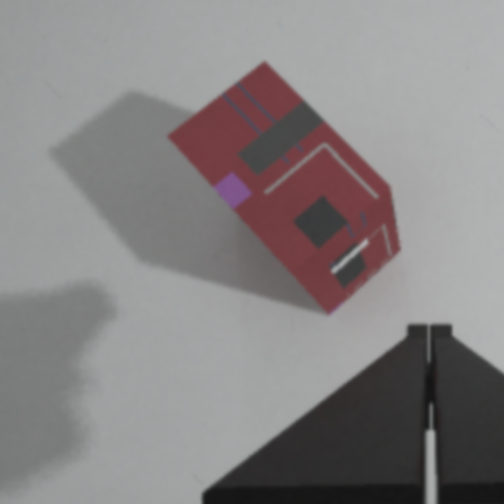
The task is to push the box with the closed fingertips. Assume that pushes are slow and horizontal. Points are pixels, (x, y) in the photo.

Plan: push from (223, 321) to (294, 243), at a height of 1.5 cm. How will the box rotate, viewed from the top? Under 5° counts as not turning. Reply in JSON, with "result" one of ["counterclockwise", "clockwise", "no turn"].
{"result": "no turn"}
